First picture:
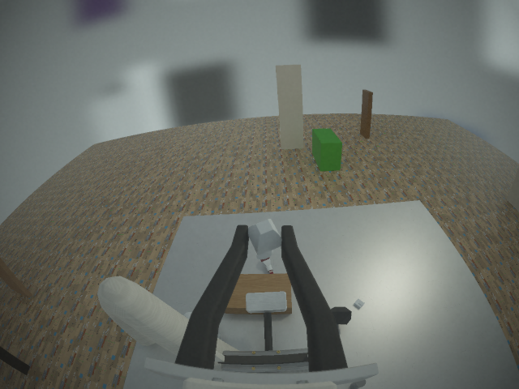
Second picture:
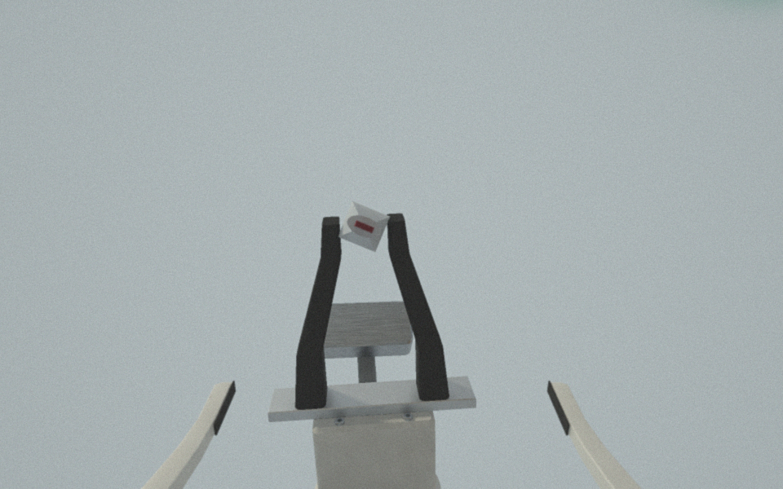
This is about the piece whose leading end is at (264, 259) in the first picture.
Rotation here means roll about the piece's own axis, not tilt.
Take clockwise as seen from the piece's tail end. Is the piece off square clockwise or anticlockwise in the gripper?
anticlockwise
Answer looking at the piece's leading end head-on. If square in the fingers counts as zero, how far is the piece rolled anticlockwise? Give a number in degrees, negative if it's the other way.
-25
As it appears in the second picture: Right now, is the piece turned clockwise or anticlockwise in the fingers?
clockwise
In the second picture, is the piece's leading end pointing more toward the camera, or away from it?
toward
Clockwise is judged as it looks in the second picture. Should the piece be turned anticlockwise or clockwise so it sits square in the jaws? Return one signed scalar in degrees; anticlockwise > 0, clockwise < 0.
25
